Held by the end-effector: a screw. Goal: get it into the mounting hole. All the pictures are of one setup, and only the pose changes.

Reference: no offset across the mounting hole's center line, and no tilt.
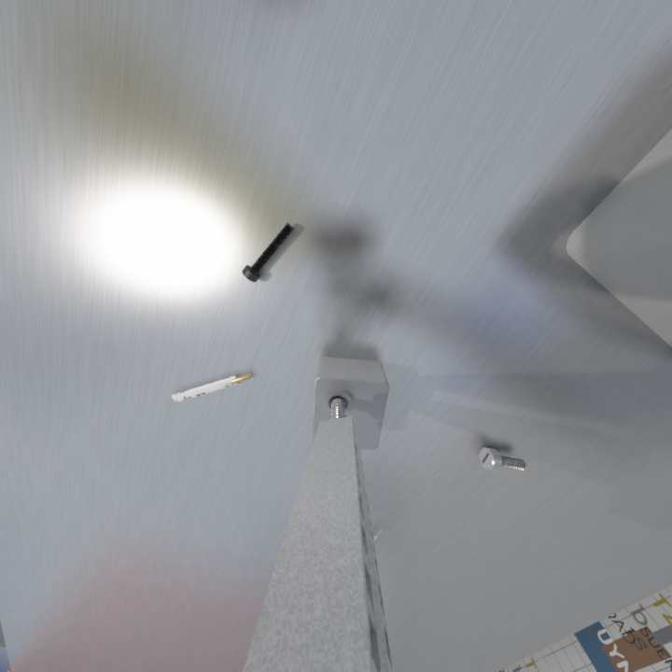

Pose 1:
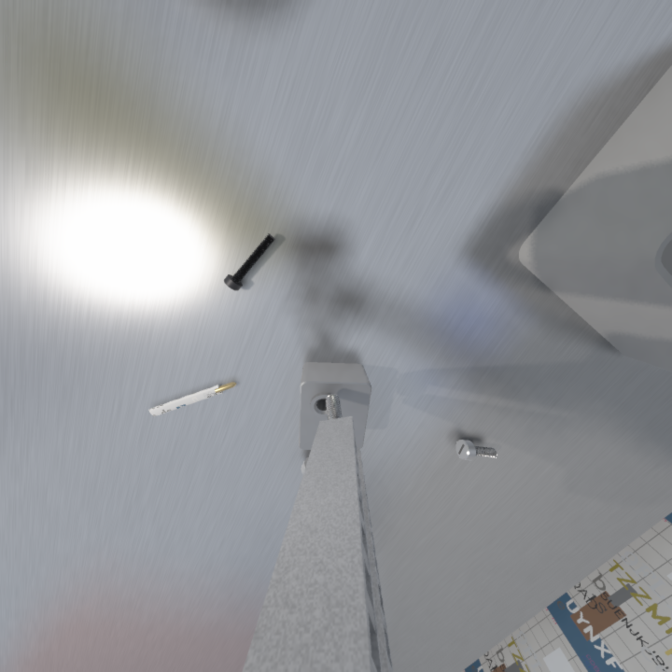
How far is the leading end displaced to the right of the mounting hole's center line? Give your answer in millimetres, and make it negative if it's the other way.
5.5
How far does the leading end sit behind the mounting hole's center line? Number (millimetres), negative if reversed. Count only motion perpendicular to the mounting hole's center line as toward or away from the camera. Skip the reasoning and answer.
-8.1
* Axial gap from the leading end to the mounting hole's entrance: 4.3 mm

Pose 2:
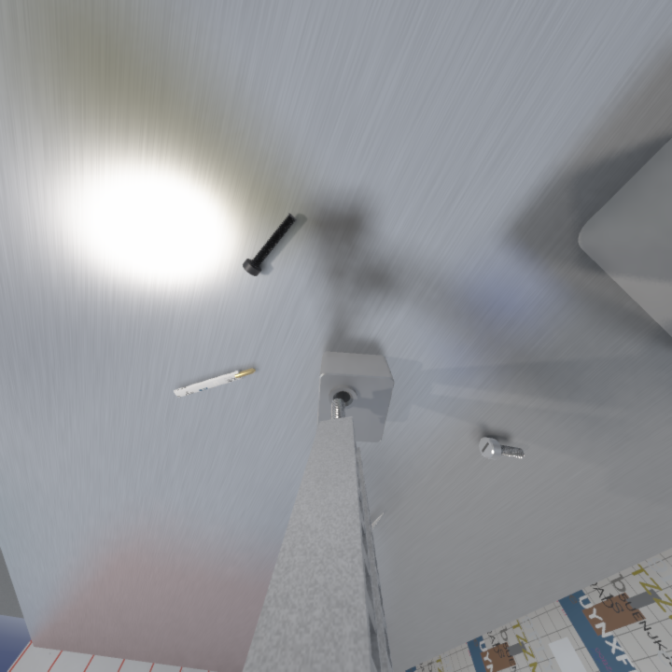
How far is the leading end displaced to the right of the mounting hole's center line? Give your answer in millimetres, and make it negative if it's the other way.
-2.9
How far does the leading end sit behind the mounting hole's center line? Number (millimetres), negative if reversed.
2.5
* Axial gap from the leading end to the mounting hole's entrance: 1.2 mm

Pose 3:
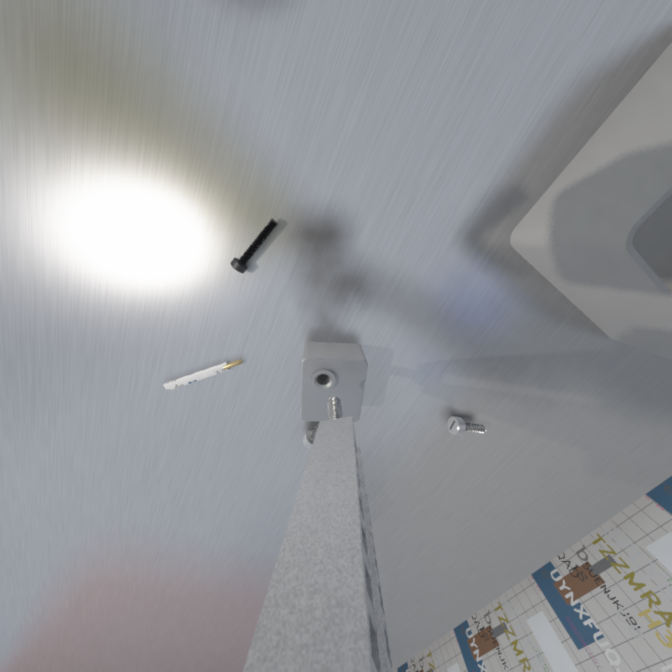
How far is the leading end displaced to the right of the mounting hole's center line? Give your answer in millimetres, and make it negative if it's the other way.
5.9
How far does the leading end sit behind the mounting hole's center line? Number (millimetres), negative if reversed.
0.7
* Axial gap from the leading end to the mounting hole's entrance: 20.1 mm

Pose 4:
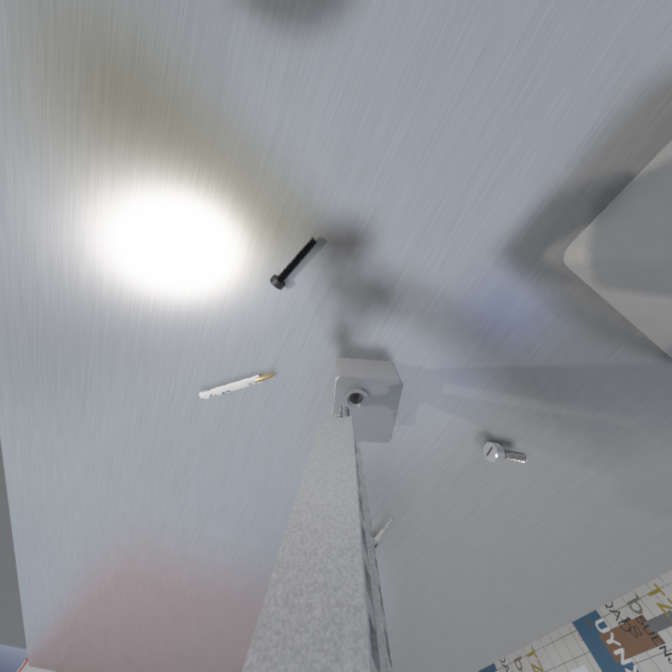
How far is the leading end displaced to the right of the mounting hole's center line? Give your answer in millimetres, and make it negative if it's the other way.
-8.4
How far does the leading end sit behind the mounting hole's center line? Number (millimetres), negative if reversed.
-2.0
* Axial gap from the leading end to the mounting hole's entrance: 12.6 mm
